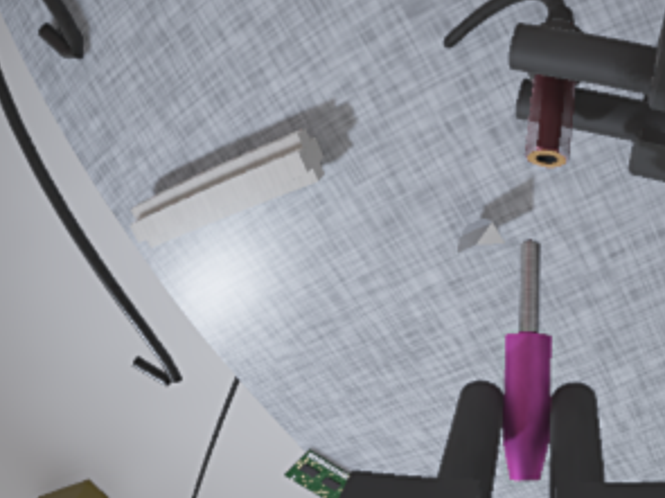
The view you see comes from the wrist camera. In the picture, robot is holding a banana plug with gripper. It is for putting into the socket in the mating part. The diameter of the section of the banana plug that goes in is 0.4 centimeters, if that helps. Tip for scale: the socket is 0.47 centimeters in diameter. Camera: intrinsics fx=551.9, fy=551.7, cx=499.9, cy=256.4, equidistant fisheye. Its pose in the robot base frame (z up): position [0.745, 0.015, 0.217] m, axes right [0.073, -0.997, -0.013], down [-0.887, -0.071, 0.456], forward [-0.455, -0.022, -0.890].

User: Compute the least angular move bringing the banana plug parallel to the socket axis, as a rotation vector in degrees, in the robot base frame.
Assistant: [-4, -1, -4]
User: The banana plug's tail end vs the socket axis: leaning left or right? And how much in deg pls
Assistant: 5.4 deg right
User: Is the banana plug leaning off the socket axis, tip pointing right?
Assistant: no
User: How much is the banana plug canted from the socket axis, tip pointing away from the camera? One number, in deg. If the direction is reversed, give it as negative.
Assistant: 0.2
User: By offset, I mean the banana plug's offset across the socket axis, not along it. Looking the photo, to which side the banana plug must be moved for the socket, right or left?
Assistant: Right
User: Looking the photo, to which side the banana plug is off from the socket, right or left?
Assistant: Left
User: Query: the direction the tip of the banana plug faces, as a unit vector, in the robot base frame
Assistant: [0.74, 0.03, -0.67]
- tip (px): (530, 241)
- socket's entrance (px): (546, 159)
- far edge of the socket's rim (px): (546, 163)
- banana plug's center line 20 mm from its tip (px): (528, 346)
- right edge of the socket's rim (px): (558, 160)
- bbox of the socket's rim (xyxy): [535, 153, 558, 164]
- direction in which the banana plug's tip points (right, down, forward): [0.03, -0.96, 0.26]
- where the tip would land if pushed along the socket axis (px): (539, 158)
